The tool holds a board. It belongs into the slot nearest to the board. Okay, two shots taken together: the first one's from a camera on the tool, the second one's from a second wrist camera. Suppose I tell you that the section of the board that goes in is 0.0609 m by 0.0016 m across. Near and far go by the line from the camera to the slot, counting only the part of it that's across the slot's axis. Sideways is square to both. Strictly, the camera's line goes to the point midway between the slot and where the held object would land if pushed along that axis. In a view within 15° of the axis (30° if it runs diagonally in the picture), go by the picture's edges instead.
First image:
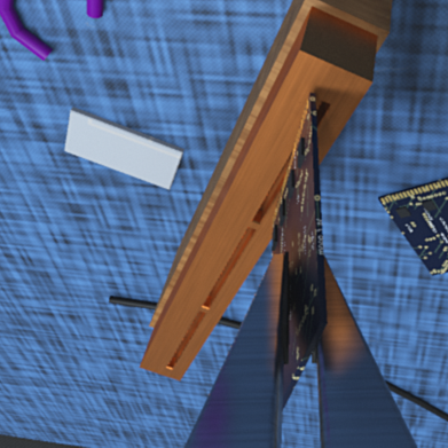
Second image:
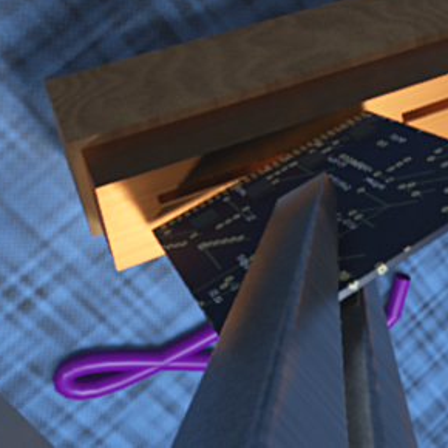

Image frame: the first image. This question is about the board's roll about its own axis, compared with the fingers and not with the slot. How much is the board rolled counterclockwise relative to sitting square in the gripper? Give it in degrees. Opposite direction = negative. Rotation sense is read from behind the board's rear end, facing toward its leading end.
-13
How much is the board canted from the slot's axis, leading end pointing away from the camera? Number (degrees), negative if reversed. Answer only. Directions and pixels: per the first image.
-3
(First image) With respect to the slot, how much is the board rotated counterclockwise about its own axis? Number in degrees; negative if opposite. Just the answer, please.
10
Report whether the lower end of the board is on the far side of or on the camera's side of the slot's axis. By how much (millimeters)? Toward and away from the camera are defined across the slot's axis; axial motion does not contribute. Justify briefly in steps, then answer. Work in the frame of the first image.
The first image: leading end at [291, 162], slot at [287, 169]
The second image: leading end at [265, 169], slot at [280, 160]
Let g be the gap along the axis, d the offset away from the first image's camera, and s the offset to the right in the first image
s ≈ 0.7 mm
In the first image it looks -2.3 mm out along the axis: 0.72 g + 0.69 d = -2.3
In the second image it looks -4.3 mm across the axis (right is positive): 0.96 d + 0.29 s = -4.3
Solving: g = 1.3 mm, d = -4.7 mm
=> camera's side, 4.7 mm
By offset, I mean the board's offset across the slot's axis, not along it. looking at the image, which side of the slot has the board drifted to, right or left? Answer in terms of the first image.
right
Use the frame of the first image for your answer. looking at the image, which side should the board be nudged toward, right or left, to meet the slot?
left
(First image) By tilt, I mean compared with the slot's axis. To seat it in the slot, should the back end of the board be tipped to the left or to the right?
left
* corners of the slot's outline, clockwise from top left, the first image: [322, 102], [330, 105], [259, 223], [252, 220]
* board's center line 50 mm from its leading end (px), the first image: [293, 308]
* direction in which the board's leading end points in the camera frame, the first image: [-0.02, -0.73, 0.69]
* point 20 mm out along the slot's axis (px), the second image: [313, 193]
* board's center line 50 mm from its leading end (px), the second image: [349, 228]
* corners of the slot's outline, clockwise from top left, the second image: [159, 196], [388, 119], [389, 127], [161, 205]
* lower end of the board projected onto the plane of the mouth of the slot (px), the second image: [263, 167]
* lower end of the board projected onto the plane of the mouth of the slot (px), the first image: [292, 159]
